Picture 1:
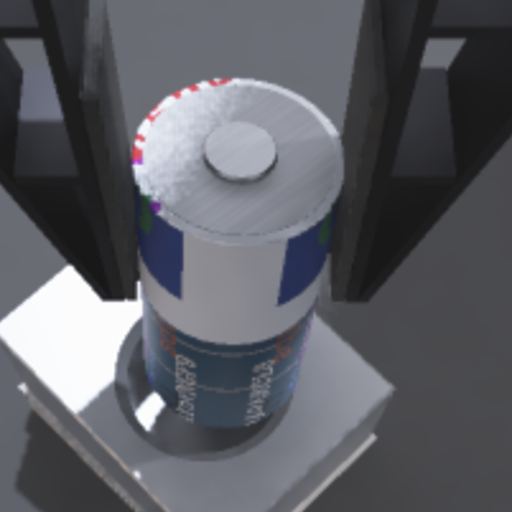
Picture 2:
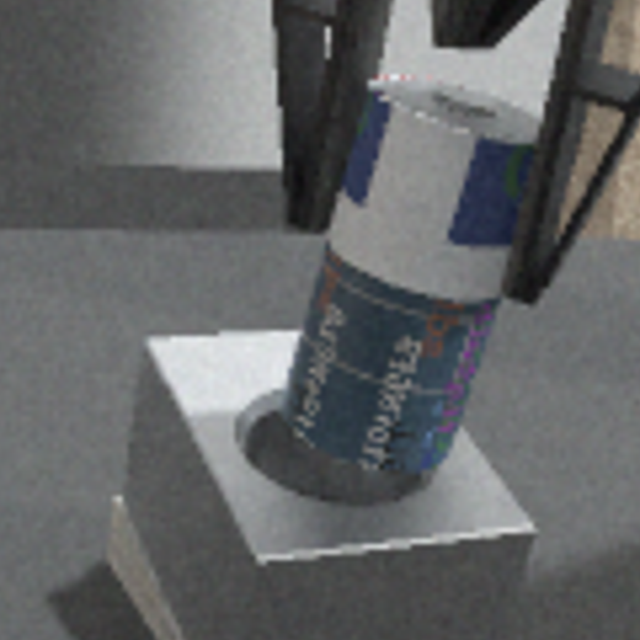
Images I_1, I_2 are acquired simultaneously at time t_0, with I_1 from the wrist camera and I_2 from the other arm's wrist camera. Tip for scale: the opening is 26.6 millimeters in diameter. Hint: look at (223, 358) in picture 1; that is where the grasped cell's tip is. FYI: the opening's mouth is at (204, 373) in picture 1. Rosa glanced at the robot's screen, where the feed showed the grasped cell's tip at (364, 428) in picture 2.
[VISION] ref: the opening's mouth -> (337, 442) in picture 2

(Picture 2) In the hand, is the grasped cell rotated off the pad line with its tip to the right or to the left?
Left

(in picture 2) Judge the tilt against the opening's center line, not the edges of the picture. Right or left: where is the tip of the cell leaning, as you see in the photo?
left

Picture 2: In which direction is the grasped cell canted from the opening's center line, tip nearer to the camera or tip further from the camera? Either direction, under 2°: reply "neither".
Nearer

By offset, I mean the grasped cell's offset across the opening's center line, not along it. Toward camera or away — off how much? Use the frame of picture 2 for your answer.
0.9 mm away from the camera.

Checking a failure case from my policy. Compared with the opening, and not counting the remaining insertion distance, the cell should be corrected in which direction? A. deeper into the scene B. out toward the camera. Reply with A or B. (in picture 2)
B
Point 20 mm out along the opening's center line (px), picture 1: (202, 330)
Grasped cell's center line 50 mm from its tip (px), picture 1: (239, 156)
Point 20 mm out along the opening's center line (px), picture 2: (361, 325)
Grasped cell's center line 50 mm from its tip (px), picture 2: (463, 105)
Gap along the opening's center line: 2.8 mm
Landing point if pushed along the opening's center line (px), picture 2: (361, 443)
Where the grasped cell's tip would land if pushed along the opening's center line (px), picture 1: (223, 363)
